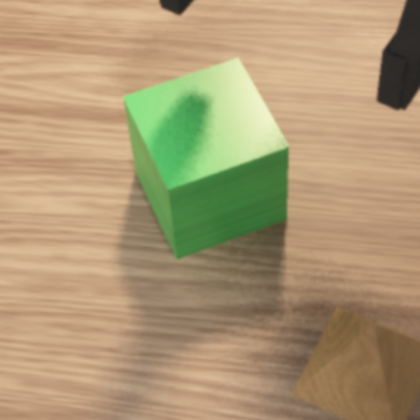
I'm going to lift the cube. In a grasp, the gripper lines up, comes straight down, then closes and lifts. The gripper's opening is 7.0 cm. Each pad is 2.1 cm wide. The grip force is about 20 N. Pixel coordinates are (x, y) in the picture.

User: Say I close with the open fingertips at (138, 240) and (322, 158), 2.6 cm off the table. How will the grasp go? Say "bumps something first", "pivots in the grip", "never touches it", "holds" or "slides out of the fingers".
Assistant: holds
